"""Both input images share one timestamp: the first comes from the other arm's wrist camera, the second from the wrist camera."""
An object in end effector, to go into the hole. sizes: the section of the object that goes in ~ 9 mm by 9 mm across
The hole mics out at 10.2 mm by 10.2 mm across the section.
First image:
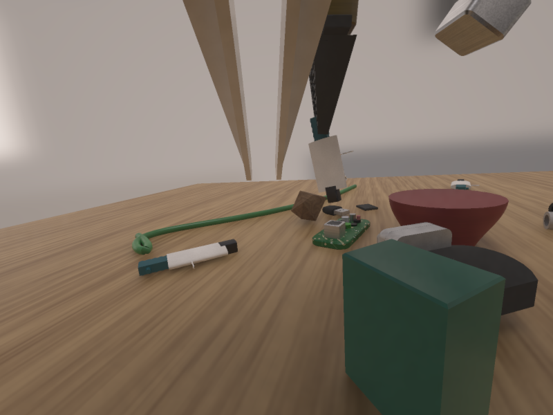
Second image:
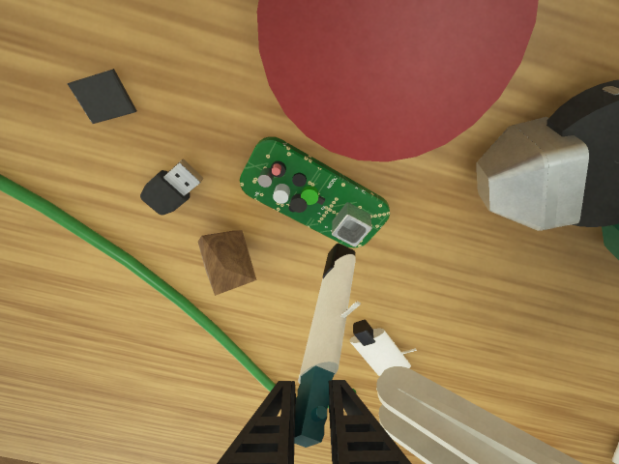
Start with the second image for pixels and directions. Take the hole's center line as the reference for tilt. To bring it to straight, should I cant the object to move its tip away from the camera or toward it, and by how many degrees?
Tip away from the camera, 8°

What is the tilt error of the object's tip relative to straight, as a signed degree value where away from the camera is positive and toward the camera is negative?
-8°

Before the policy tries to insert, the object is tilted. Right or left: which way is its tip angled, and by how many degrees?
Right, 8 degrees

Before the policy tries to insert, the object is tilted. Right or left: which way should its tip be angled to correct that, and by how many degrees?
Left, 8 degrees

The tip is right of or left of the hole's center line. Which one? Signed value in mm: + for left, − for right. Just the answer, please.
4

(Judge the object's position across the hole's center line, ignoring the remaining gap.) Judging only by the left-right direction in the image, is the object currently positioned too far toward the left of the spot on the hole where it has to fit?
Yes

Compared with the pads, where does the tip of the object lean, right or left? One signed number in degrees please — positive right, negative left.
13

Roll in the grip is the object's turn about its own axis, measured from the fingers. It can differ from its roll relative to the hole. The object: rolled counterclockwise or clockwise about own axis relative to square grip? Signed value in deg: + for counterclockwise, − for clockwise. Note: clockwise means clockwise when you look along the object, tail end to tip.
-25

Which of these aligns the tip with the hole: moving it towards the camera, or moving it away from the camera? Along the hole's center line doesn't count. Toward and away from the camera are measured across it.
Away

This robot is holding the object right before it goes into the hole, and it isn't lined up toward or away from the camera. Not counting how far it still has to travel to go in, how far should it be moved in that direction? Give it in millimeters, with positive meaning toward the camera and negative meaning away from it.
-2 mm

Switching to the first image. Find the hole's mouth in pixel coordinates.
x=334, y=222

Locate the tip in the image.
x=334, y=201

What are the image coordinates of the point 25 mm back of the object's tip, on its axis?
x=328, y=170

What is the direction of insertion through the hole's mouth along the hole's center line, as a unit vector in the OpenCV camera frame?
[0.08, 0.97, 0.21]

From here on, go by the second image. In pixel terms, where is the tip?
x=341, y=252

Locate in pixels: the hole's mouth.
x=351, y=231

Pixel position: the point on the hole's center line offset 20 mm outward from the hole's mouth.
x=352, y=262

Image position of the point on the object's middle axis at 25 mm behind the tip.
x=331, y=305

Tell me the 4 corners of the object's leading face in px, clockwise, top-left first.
x=337, y=242, x=356, y=251, x=346, y=262, x=327, y=253

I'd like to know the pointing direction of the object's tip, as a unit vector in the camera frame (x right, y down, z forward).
[0.21, -0.70, 0.68]

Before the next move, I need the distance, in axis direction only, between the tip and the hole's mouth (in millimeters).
16

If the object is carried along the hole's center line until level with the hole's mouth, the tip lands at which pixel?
x=342, y=228

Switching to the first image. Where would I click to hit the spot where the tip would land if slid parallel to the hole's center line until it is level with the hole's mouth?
x=335, y=221
